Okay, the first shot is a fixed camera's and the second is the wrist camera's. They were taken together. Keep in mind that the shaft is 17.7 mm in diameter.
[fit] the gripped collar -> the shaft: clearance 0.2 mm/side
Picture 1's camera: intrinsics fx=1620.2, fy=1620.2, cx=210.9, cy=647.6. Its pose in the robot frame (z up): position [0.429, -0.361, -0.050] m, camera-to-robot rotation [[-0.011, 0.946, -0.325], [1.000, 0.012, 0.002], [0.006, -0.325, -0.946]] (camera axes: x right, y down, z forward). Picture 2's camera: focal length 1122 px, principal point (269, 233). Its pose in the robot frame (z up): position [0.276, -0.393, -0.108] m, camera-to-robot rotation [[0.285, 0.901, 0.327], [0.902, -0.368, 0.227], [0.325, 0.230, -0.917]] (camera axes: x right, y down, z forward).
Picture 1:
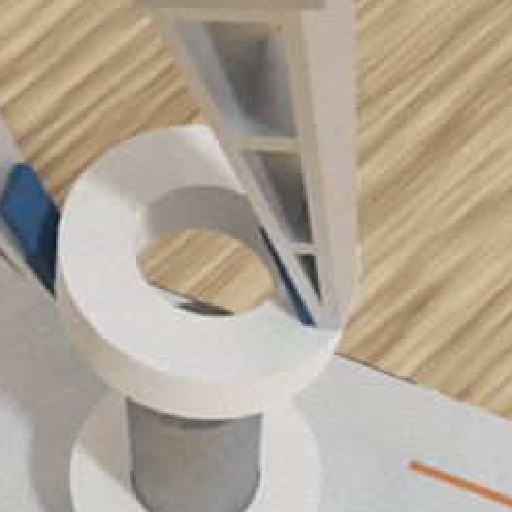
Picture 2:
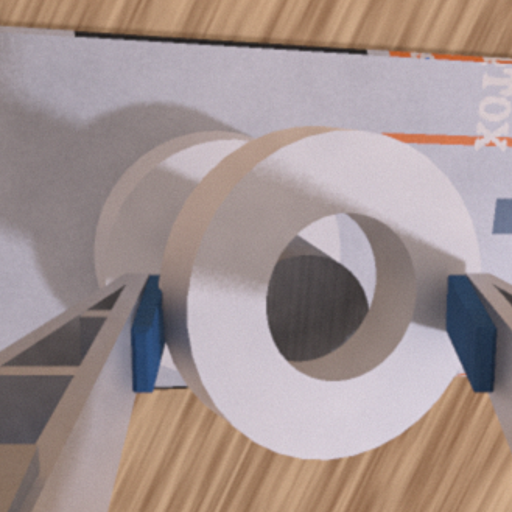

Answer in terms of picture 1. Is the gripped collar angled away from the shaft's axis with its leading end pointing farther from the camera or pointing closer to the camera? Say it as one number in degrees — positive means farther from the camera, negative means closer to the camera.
-2
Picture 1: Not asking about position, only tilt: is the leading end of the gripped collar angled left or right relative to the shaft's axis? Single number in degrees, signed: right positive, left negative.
-8
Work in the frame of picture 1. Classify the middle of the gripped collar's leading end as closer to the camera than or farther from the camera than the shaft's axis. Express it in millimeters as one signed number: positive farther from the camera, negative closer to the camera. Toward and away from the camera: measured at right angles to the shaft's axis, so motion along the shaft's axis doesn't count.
7.2
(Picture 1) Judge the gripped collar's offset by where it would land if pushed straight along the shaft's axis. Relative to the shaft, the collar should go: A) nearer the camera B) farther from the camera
A
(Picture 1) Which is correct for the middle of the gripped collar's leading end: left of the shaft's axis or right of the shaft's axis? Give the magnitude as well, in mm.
Right, 0.8 mm
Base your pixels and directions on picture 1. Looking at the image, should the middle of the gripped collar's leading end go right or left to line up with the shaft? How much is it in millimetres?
Left, 0.8 mm
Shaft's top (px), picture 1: (194, 365)
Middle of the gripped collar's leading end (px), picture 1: (201, 291)
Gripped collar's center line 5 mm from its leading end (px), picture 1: (206, 268)
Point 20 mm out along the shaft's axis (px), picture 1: (194, 277)
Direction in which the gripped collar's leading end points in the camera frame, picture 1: [-0.14, 0.36, 0.92]
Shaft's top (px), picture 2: (301, 326)
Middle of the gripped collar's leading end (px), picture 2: (306, 283)
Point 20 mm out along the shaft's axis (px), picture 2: (370, 386)
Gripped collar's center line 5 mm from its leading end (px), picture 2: (327, 291)
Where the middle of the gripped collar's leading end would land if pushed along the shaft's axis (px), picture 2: (290, 271)
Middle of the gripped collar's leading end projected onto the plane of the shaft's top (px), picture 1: (201, 314)
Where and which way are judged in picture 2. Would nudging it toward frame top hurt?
Yes
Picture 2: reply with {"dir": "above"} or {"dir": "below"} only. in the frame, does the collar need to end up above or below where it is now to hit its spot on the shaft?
{"dir": "below"}
